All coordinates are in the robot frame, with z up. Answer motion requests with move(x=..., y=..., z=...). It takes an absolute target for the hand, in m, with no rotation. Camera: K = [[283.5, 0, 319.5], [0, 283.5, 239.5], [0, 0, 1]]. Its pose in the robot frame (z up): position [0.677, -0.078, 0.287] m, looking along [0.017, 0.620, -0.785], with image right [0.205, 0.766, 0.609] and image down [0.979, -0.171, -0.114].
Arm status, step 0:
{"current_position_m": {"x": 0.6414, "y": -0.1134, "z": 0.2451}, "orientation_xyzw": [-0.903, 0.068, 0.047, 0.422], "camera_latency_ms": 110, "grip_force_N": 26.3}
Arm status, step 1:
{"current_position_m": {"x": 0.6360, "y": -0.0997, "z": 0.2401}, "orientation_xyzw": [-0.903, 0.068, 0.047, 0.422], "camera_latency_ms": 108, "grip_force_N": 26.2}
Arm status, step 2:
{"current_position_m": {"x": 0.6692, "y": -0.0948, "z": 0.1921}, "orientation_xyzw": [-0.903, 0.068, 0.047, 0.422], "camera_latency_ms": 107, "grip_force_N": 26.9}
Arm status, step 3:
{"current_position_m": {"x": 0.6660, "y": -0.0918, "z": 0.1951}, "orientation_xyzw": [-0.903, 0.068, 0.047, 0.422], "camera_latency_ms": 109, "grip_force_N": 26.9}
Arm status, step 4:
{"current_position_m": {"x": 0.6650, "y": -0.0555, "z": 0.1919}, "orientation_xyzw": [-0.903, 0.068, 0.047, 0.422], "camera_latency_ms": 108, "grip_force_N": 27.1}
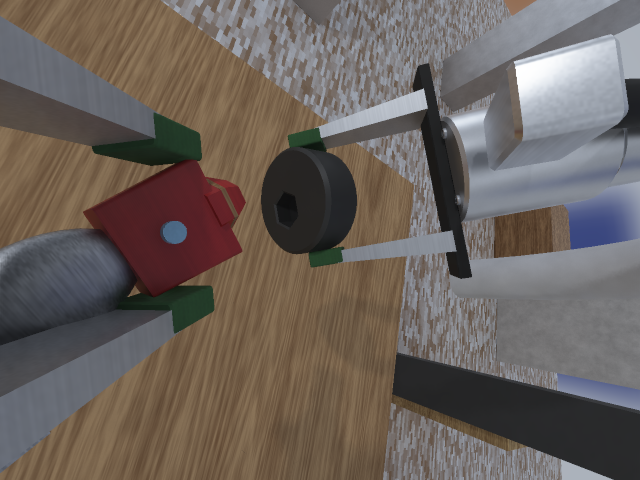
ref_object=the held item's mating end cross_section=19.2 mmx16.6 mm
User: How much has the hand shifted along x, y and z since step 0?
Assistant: {"x": 0.0236, "y": 0.0579, "z": -0.0532}

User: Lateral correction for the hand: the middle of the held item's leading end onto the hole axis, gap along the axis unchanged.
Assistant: move(x=0.6637, y=-0.0595, z=0.1584)
